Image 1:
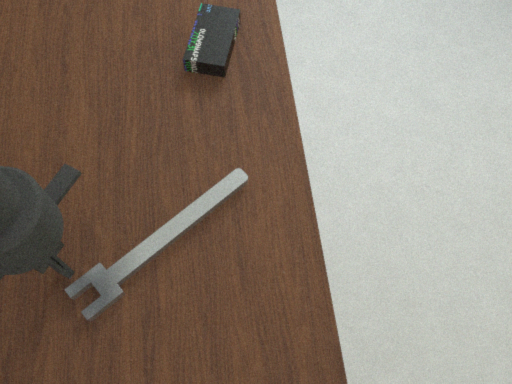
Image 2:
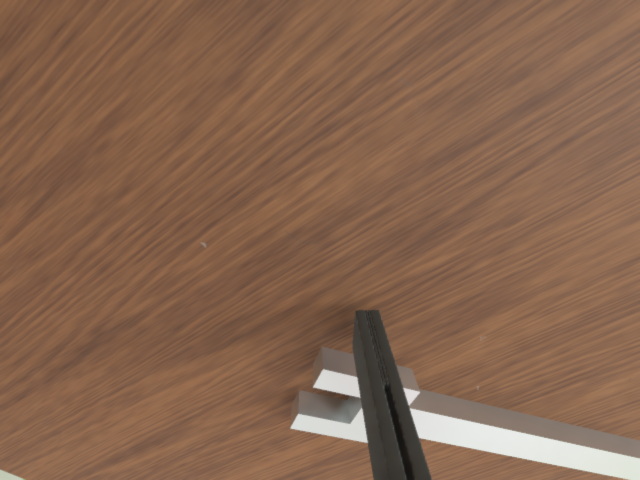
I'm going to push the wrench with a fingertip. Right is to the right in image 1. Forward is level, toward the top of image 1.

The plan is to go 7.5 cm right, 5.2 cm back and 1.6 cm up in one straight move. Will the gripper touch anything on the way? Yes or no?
Yes
